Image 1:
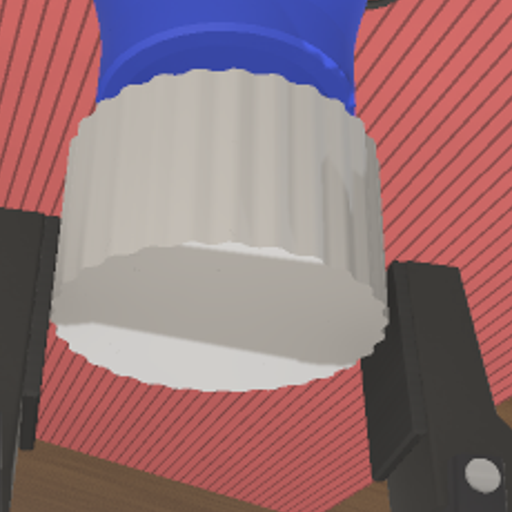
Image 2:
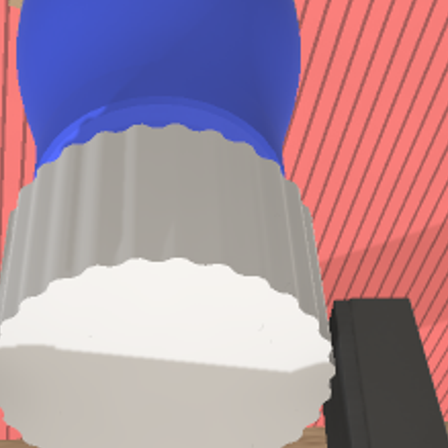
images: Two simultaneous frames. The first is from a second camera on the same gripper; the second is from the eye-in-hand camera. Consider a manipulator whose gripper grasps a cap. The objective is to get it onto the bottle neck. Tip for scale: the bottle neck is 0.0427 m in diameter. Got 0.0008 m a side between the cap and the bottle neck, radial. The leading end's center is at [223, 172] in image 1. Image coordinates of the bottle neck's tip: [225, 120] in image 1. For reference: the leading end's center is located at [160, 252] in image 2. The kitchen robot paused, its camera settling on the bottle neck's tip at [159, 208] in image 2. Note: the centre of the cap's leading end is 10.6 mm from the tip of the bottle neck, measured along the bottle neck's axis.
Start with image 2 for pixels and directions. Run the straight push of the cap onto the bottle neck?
Yes. It's lined up and straight, so push it straight on.
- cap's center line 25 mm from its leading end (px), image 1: [219, 311]
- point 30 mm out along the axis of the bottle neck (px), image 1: [220, 278]
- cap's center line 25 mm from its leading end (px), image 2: [160, 370]
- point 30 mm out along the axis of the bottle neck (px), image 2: [160, 341]
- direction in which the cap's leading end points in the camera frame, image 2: [0.00, -0.76, 0.65]
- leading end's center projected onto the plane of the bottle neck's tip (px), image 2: [160, 209]
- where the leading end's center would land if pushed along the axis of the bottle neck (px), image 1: [225, 119]
